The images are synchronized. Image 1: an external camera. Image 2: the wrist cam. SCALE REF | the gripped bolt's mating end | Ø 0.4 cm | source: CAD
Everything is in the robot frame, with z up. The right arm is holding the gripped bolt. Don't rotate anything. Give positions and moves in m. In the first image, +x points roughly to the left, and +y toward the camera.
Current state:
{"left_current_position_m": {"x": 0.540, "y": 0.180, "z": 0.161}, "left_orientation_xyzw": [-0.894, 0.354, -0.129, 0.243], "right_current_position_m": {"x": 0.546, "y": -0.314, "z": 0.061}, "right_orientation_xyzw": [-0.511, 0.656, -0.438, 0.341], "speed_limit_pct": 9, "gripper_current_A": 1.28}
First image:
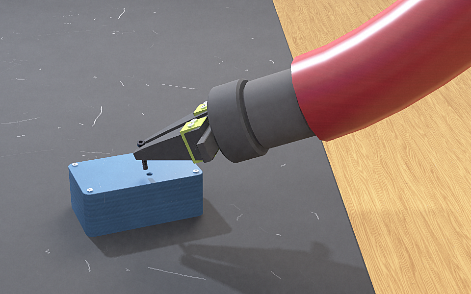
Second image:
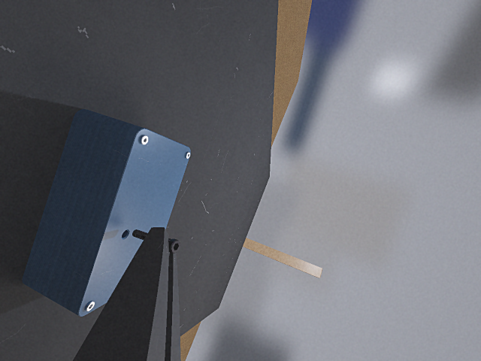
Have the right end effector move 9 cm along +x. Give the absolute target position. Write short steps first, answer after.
Now at {"x": 0.546, "y": -0.314, "z": 0.061}
Move by {"x": 0.090, "y": 0.000, "z": 0.000}
x: 0.546 + 0.090 = 0.636
y: -0.314 + 0.000 = -0.314
z: 0.061 + 0.000 = 0.061
Answer: {"x": 0.636, "y": -0.314, "z": 0.061}
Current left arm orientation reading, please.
[-0.894, 0.354, -0.129, 0.243]
